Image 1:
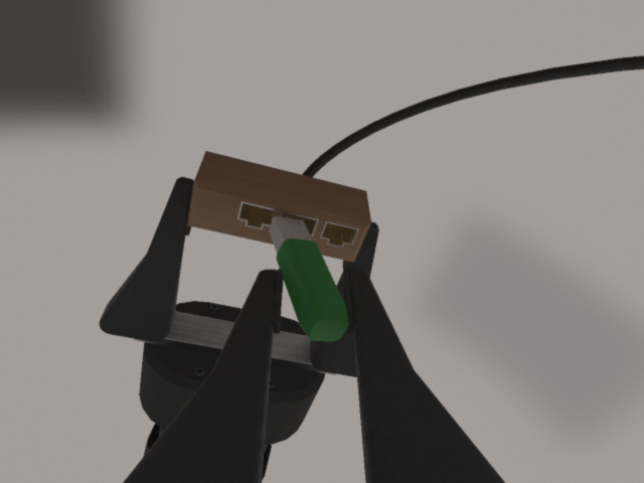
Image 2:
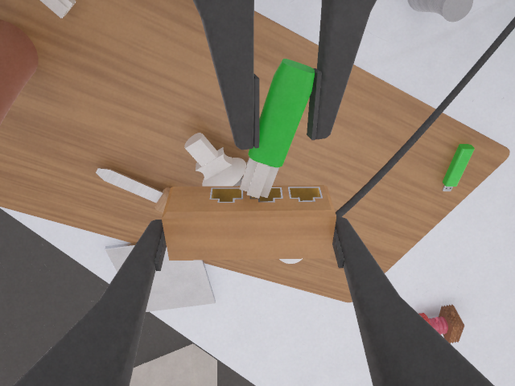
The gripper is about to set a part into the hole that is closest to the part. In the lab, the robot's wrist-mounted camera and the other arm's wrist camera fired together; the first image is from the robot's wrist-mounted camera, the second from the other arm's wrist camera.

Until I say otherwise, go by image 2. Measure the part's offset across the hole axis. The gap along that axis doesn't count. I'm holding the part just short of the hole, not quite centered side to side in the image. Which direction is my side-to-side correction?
Rightward.

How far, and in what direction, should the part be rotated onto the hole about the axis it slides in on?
7 degrees counterclockwise

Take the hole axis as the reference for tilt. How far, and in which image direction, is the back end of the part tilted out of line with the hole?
17° to the right

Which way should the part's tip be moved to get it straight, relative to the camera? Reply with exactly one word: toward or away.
away

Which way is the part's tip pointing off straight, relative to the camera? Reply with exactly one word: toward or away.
toward
